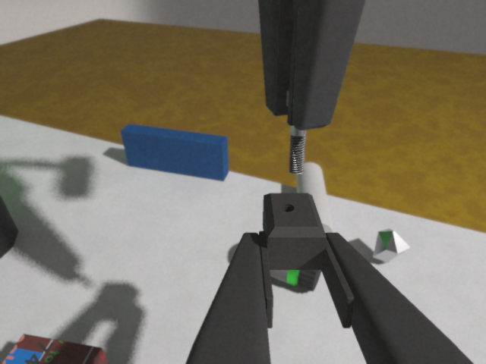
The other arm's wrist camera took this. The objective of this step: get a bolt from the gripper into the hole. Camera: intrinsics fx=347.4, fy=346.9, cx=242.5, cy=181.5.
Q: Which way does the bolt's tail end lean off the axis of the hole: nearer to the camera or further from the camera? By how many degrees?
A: 4.7° further
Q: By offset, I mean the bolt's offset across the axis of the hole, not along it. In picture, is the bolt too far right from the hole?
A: Yes
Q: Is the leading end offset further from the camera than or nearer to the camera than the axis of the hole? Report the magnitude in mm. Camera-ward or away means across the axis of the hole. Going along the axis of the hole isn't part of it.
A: 3.6 mm nearer
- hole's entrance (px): (286,207)
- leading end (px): (296,171)
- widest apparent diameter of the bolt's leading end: 15 px
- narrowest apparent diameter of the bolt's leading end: 5 px
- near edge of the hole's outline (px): (286,211)
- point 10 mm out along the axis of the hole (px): (288,183)
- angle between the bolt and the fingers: 5.1°
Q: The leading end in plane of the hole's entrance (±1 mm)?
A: no
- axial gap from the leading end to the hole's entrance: 16.3 mm
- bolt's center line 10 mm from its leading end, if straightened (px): (298,143)
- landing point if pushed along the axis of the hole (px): (292,213)
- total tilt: 5.1°
